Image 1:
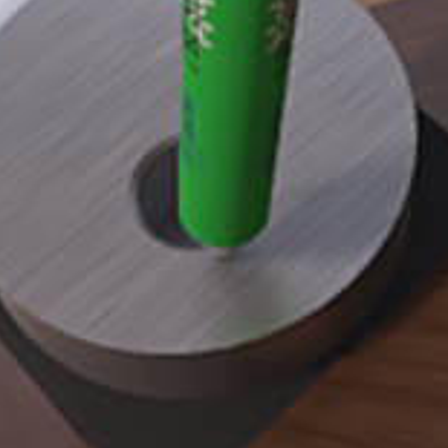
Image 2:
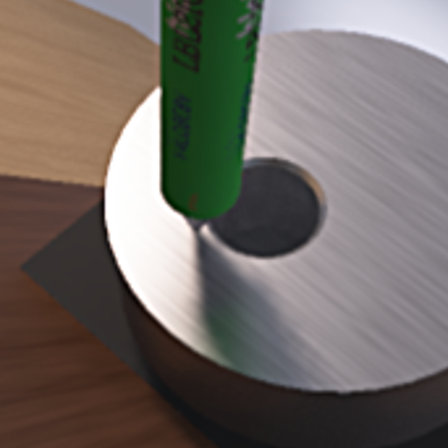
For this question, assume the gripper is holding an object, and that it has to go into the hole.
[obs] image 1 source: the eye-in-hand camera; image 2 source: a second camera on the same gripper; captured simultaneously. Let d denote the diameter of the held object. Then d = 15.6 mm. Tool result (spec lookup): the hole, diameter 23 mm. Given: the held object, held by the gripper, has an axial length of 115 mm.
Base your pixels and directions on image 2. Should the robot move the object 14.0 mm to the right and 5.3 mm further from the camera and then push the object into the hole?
No. Tilt the object's rear end 4° to the left and 7° further from the camera, pivoting on its leading end. Then make that move, and push it straight in.
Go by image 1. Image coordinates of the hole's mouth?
[195, 189]
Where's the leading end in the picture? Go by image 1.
[220, 257]
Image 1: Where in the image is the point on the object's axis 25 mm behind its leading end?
[225, 189]
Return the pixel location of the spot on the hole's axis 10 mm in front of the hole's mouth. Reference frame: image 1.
[190, 165]
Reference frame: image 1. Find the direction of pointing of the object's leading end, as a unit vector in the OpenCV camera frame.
[-0.04, 0.56, 0.82]
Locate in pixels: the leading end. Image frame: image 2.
[195, 229]
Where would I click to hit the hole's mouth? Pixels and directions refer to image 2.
[264, 206]
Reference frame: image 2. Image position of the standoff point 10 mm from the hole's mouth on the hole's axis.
[264, 176]
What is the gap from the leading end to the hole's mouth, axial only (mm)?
0.3
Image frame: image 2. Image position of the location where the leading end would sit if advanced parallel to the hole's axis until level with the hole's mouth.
[195, 229]
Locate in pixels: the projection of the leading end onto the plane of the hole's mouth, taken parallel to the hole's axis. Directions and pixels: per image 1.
[220, 258]
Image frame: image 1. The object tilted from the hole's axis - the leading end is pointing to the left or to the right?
left
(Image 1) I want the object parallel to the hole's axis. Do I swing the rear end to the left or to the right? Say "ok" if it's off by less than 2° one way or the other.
left
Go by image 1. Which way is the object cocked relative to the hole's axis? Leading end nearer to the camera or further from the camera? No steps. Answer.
nearer
